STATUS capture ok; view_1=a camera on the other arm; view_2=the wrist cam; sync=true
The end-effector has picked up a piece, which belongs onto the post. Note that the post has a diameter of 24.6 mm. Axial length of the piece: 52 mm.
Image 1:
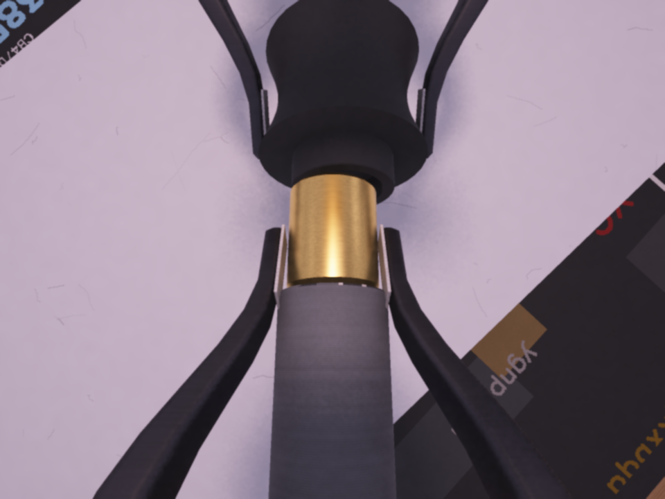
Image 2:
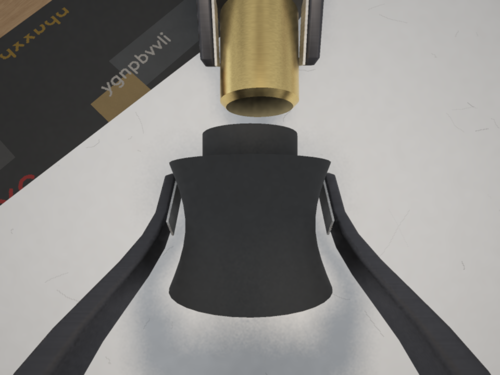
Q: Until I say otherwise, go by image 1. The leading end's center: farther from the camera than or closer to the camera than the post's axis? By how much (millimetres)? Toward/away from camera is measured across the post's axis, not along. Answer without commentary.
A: farther, 12.1 mm
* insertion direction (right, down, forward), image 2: [-0.01, -1.00, 0.03]
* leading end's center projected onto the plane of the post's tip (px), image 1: [343, 207]
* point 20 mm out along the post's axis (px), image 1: [333, 130]
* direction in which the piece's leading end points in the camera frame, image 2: [-0.01, -1.00, 0.03]
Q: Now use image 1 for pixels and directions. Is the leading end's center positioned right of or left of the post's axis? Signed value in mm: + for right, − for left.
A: +3.0
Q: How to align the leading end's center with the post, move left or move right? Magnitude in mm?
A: left, 3.0 mm
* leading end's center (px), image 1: [342, 190]
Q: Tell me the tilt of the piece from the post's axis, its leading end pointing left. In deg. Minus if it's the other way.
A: 0
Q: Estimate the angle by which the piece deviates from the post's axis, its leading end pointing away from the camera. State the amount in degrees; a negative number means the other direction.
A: 0
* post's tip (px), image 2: [259, 107]
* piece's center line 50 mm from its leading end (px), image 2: [250, 276]
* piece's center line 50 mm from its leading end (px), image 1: [342, 66]
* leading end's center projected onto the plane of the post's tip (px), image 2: [249, 118]
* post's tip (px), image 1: [333, 189]
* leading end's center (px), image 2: [249, 134]
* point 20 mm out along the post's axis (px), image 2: [259, 171]
